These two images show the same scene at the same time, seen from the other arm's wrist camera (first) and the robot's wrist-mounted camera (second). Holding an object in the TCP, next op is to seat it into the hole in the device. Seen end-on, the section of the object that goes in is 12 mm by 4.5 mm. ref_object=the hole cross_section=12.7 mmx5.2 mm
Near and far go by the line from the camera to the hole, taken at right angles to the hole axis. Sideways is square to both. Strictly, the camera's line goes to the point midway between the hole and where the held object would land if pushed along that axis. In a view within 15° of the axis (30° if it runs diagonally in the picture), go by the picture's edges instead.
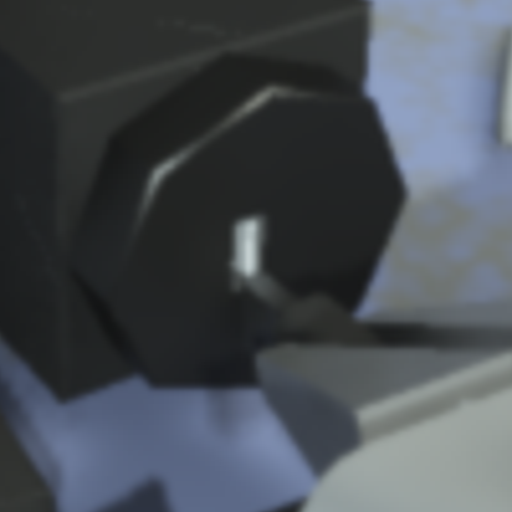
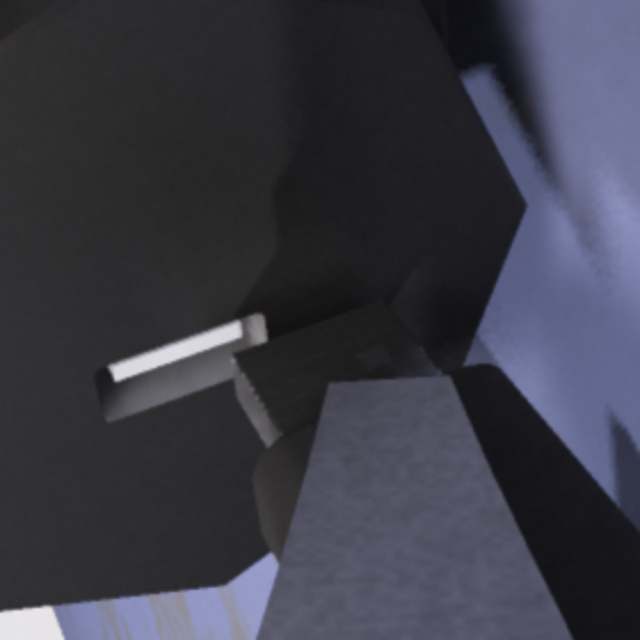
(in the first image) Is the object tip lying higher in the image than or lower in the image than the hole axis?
lower

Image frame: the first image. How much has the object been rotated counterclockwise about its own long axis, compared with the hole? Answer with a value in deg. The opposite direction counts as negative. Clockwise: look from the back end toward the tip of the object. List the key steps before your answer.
Across its tip, its midline runs from (240, 312) to (263, 302)
Matched to the hole, that would run from (240, 312) to (263, 302)
So it's rolled about 0°
Answer: 0

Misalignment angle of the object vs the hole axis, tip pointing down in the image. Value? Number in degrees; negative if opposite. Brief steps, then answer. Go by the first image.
Tip at (251, 307)
10 mm back along its center line: (290, 340)
If it were straight, that would be at (288, 341)
The difference has a component of 2.1 px up in the image
At about 6.6 px/mm, that's 2.1 / 6.6 = 0.3 mm
Its back end leans asin(0.3 / 10) = 2° that way, so its tip points down in the image
Answer: 2

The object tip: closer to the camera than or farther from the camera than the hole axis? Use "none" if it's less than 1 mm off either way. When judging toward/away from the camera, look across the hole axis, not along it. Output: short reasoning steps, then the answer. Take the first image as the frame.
The first image: tip at (251, 307), hole at (248, 253)
The second image: tip at (310, 348), hole at (184, 367)
Let g be the gap along the axis, d the offset away from the first image's camera, and s the offset downward in the first image
s ≈ 5.8 mm
In the first image it looks 6.0 mm out along the axis: 0.74 g + 0.67 d - 0.01 s = 6.0
In the second image it looks 3.3 mm out along the axis: 0.69 g - 0.3 d + 0.65 s = 3.3
Solving: g = 2.2 mm, d = 6.6 mm
Answer: farther

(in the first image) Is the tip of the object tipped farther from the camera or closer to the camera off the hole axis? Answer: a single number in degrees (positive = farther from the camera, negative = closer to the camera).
-1
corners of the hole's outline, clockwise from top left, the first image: (235, 224), (263, 214), (260, 282), (233, 292)
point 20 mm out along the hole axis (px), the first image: (323, 320)
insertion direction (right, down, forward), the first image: [-0.56, -0.46, 0.69]
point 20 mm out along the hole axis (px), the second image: (296, 563)
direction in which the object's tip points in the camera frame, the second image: [-0.43, -0.53, 0.73]
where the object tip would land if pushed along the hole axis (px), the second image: (298, 331)
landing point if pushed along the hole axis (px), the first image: (244, 300)
